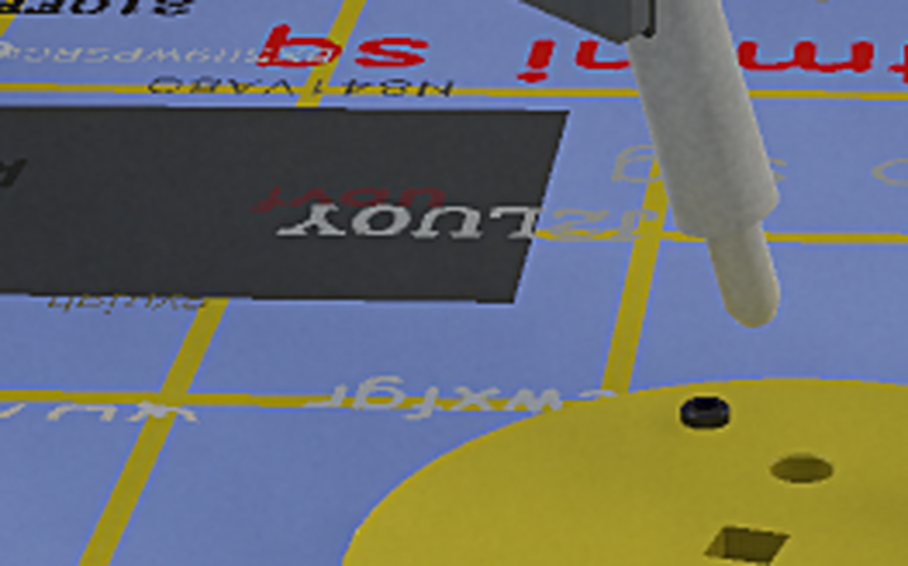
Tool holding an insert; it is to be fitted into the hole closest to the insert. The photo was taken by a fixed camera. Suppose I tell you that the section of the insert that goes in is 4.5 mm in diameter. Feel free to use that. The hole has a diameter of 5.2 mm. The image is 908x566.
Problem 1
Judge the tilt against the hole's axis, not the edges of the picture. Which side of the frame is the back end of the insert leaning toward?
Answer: Left
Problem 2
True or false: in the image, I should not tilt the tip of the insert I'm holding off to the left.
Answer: False
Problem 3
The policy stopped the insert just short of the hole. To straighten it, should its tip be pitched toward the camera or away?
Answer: Its tip should be pitched toward the camera.
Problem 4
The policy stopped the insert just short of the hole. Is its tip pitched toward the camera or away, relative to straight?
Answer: Its tip is pitched away from the camera.
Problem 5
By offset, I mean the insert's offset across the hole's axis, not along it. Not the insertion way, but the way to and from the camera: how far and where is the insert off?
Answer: 4 mm too close to the camera
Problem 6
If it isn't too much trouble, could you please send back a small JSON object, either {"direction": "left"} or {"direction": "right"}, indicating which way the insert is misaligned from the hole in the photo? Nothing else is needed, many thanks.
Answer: {"direction": "left"}
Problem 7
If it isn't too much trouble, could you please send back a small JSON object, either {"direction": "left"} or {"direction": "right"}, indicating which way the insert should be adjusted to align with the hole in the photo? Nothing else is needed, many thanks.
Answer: {"direction": "right"}
